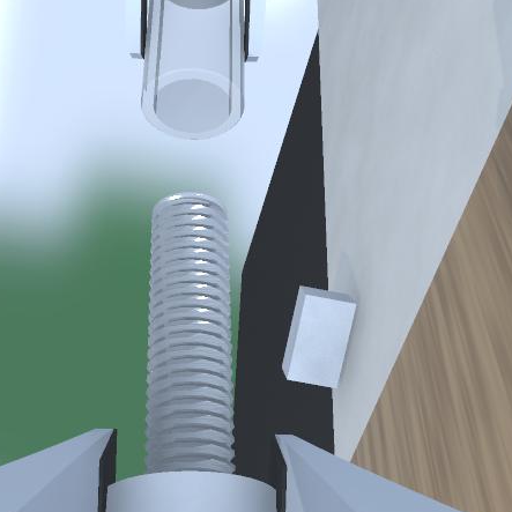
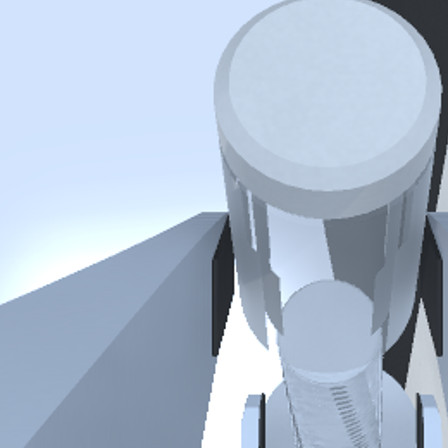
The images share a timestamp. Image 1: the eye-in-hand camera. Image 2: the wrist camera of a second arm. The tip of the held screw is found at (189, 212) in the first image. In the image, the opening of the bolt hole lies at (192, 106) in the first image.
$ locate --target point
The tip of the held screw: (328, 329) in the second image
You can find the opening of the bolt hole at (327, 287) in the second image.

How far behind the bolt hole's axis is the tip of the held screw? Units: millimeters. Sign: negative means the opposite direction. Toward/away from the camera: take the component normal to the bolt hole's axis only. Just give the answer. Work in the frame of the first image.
4.1
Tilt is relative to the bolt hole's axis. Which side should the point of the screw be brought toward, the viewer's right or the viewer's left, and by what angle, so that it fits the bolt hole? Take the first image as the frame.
The viewer's right, 2°
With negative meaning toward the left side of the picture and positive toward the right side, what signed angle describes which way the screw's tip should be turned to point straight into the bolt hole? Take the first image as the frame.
+2°
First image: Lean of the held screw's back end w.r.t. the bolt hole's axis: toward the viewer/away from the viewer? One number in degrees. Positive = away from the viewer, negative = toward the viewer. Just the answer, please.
2
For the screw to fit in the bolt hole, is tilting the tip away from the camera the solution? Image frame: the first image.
Yes
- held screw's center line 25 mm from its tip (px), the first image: (189, 320)
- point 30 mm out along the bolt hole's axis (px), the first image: (188, 219)
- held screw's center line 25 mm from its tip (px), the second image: (333, 382)
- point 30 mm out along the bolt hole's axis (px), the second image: (327, 367)
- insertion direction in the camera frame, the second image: [0.00, -0.61, -0.79]
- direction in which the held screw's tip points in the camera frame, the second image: [-0.03, -0.59, -0.81]
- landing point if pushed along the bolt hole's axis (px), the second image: (329, 257)
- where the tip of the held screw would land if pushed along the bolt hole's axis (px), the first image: (193, 119)
